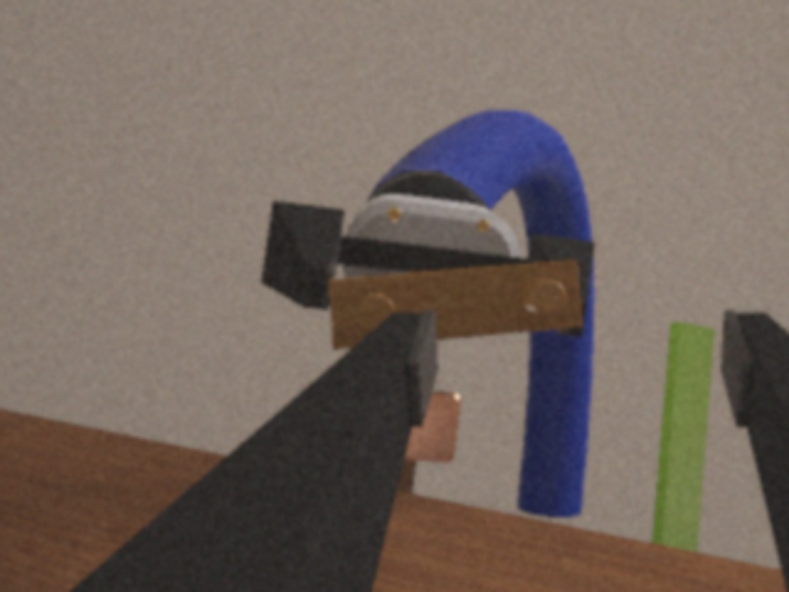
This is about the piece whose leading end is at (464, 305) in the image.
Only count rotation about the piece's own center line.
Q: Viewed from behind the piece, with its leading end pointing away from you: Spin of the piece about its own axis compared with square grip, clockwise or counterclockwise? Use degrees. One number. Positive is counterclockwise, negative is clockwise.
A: -11
